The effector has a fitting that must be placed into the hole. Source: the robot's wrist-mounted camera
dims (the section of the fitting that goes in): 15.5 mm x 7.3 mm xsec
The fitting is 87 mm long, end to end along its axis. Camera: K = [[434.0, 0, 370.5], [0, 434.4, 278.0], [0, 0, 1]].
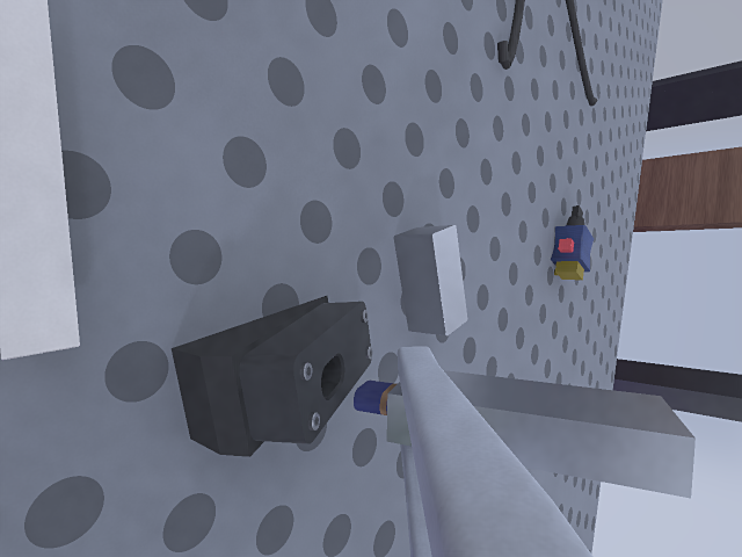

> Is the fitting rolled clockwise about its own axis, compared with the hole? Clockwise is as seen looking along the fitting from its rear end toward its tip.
Yes

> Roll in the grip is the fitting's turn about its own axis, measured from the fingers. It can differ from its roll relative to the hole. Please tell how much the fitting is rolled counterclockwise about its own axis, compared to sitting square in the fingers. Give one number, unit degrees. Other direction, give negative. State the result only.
-8

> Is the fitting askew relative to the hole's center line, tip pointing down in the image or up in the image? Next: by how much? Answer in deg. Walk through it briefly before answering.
Tip at [362, 394]
50 mm back along its center line: [522, 418]
If it were straight, that would be at [522, 397]
The difference has a component of 20.5 px down in the image
At about 3.58 px/mm, that's 20.5 / 3.58 = 5.7 mm
Its rear end leans asin(5.7 / 50) = 7° that way, so its tip points up in the image
Answer: Up, 7°

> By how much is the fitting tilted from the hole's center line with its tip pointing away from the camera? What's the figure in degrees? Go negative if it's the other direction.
2

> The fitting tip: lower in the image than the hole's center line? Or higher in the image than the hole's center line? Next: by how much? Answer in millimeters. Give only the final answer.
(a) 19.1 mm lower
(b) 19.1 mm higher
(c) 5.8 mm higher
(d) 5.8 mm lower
d

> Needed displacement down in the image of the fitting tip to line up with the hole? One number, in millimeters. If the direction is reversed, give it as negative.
-5.8

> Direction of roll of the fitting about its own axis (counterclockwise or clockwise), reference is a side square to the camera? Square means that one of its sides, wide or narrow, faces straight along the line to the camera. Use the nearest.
Counterclockwise

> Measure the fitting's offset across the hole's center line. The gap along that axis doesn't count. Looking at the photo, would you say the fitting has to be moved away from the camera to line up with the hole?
No
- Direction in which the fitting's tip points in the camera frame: [-0.93, -0.04, 0.36]
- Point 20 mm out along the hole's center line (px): [394, 376]
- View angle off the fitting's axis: 69°
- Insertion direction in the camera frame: [-0.95, 0.06, 0.31]
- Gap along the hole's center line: 6.0 mm
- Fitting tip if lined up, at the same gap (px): [351, 376]
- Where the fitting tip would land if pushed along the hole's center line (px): [345, 394]
